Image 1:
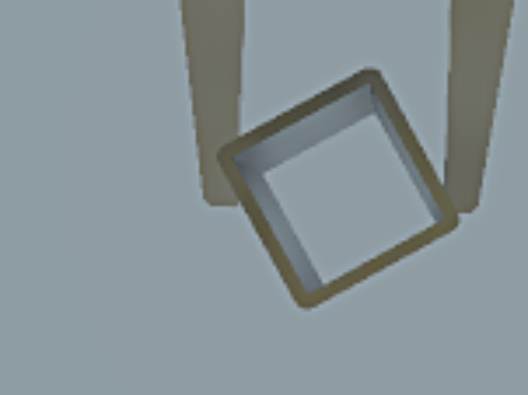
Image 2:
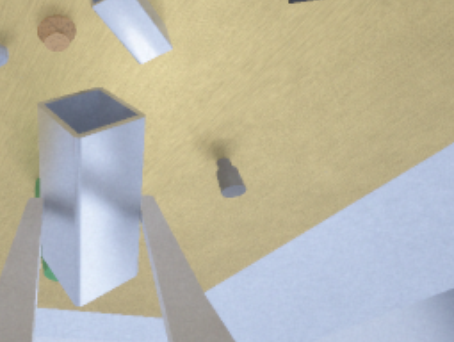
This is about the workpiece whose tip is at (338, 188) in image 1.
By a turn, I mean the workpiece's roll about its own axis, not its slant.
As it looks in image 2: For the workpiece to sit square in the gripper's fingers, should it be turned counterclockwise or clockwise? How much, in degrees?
clockwise, 30 deg
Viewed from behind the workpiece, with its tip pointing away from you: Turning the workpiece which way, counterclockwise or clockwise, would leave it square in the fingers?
counterclockwise
